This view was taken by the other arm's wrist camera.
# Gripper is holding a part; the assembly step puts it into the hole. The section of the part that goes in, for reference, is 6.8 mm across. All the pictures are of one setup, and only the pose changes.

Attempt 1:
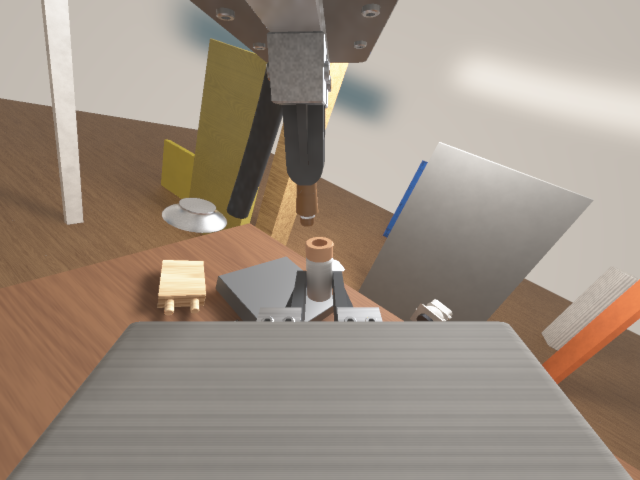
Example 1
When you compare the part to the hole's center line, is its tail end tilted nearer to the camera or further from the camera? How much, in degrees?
0°
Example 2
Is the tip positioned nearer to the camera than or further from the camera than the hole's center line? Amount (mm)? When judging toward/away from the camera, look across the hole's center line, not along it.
nearer, 1 mm
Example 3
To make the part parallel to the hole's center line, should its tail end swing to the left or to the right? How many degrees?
0°
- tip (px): (307, 224)
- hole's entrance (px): (319, 242)

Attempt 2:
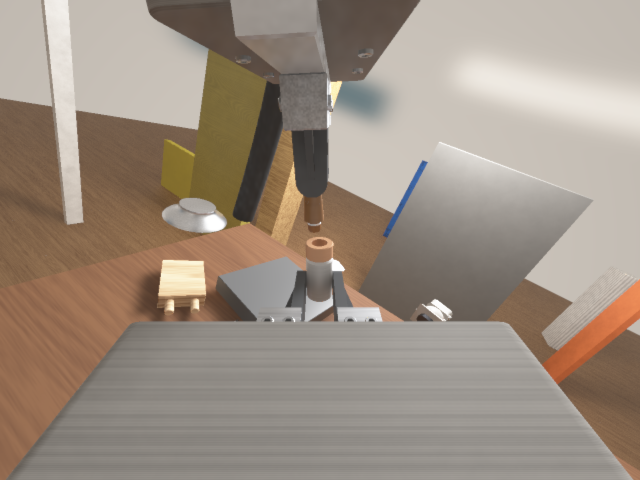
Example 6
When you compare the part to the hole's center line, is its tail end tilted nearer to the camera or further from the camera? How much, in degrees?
0°
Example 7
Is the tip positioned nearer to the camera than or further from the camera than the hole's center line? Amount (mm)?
further, 10 mm
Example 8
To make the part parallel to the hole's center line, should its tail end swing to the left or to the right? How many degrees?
right, 2°
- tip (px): (314, 230)
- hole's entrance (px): (319, 242)

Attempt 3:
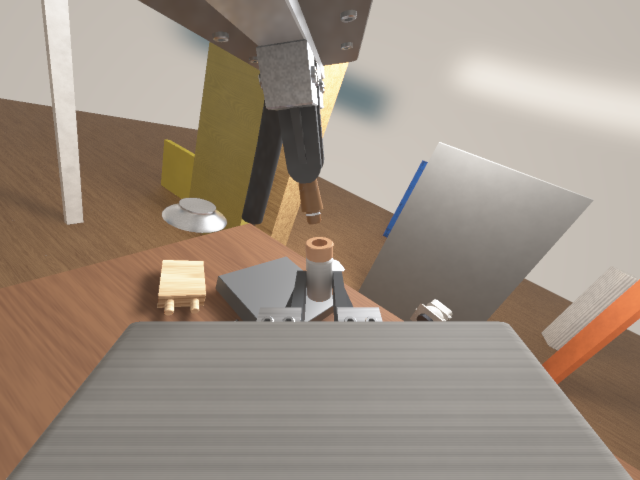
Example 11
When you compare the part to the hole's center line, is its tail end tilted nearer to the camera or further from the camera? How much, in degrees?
further, 13°
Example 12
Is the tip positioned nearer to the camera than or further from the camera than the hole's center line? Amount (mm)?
0 mm
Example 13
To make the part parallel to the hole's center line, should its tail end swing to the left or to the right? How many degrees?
right, 9°
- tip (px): (314, 223)
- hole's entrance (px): (319, 242)

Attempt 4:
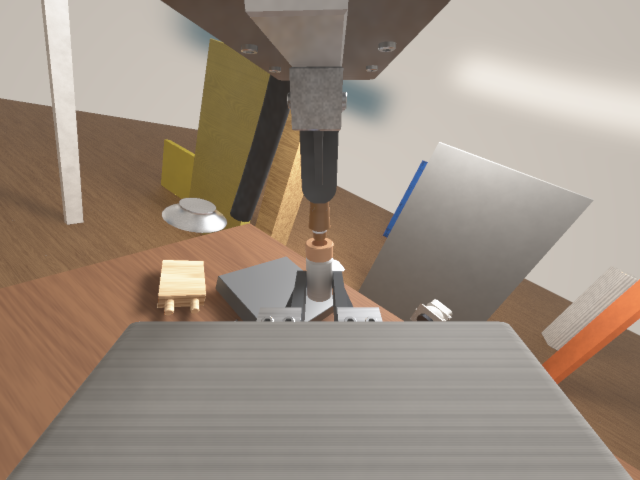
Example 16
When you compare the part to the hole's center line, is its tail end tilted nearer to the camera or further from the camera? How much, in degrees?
0°
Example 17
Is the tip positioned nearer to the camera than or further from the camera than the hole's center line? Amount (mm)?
0 mm
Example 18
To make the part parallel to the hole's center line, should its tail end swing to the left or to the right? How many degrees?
0°
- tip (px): (319, 238)
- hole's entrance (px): (319, 242)

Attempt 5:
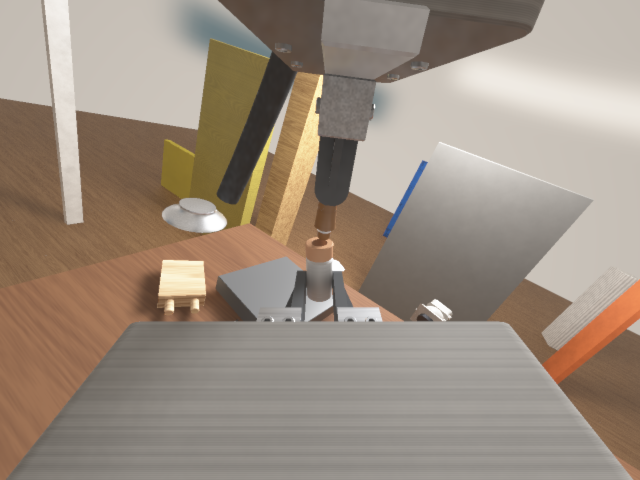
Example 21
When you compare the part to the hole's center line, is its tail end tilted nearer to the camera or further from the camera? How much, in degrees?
nearer, 3°
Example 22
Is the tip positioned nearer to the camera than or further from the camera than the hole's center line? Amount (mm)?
further, 3 mm
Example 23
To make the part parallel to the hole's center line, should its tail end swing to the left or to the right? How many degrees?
left, 6°
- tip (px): (323, 237)
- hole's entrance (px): (319, 242)

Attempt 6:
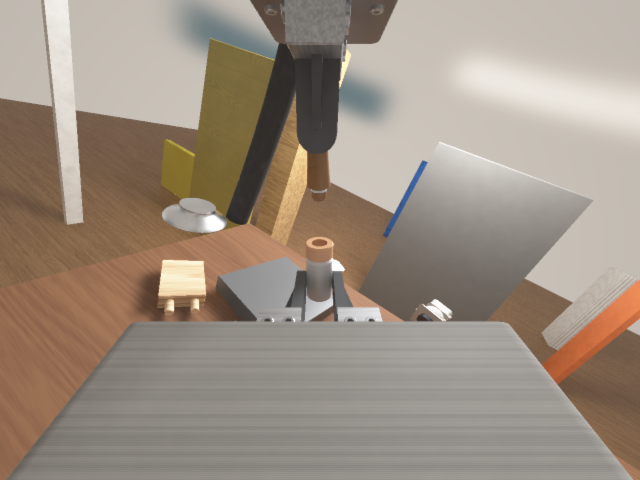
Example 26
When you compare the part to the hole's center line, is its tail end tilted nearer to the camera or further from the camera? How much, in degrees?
nearer, 6°
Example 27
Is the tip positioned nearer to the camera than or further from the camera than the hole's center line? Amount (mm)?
0 mm
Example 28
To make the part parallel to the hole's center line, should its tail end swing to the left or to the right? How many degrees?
right, 2°
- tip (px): (319, 198)
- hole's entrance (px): (319, 242)

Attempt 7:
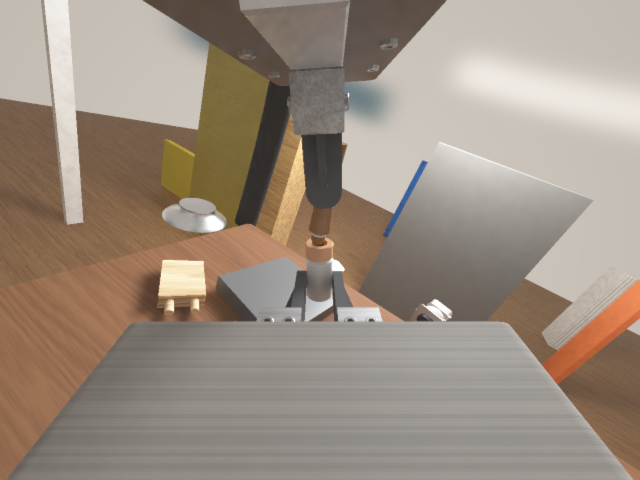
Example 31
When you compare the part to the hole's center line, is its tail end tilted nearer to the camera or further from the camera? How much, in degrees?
nearer, 3°
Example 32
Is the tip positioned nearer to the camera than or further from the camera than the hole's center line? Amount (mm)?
nearer, 2 mm
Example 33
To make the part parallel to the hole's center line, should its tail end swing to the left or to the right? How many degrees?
left, 9°
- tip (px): (317, 241)
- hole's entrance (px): (319, 242)

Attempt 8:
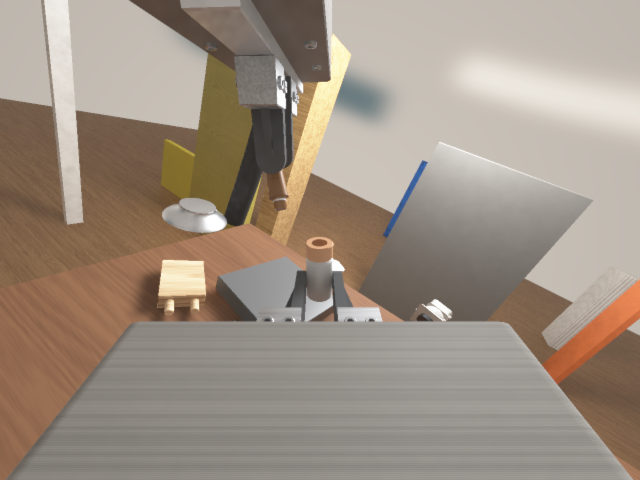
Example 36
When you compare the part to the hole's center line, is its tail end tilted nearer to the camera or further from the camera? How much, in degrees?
further, 32°
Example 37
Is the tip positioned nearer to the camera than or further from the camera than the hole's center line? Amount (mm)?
further, 15 mm
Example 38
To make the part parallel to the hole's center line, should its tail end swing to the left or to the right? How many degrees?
right, 8°
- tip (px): (281, 209)
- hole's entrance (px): (319, 242)
